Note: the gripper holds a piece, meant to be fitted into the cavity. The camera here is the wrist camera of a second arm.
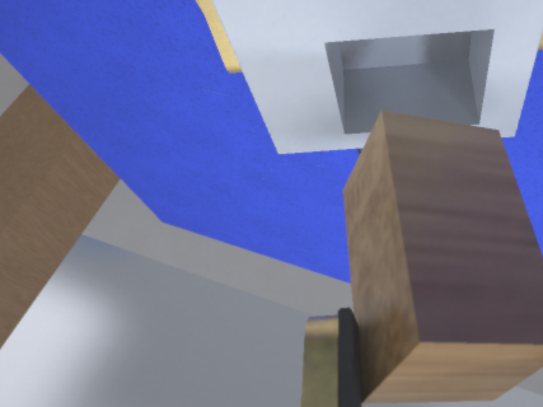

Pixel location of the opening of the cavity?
(410, 88)
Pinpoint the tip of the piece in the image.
(417, 160)
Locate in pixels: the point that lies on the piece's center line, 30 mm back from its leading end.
(457, 351)
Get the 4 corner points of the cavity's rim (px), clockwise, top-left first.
(323, 42), (494, 28), (479, 124), (344, 134)
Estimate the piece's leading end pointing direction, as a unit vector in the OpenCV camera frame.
[-0.12, -0.75, 0.65]
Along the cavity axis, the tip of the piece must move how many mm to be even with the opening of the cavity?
13.5 mm
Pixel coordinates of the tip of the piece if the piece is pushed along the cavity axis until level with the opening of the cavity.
(411, 91)
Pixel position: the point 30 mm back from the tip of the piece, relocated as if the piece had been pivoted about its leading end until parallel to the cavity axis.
(436, 363)
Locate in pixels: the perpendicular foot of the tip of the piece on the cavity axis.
(417, 157)
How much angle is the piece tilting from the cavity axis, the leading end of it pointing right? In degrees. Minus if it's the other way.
-5
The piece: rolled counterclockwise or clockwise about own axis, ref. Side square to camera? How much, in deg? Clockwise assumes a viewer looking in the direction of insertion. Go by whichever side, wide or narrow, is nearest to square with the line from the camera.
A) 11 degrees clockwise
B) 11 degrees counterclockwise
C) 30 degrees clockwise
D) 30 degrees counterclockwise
C
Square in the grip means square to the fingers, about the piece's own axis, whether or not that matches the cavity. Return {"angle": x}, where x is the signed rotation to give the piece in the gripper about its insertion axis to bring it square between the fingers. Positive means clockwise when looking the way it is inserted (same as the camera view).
{"angle": -24}
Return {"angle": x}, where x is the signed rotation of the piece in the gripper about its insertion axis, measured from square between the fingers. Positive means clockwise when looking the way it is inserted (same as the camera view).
{"angle": 24}
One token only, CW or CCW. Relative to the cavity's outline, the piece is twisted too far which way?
CW
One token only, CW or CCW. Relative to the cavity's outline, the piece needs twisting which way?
CCW
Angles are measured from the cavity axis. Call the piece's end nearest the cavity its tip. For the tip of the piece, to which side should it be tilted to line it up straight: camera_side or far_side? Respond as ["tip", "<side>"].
["tip", "camera_side"]
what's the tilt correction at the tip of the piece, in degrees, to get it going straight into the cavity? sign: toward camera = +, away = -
+8°
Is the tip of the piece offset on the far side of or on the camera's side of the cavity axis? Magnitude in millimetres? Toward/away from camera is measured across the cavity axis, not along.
far side, 1.0 mm
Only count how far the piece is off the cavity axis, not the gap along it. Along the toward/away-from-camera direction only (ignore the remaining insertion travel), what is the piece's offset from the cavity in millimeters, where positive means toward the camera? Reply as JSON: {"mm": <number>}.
{"mm": -1.0}
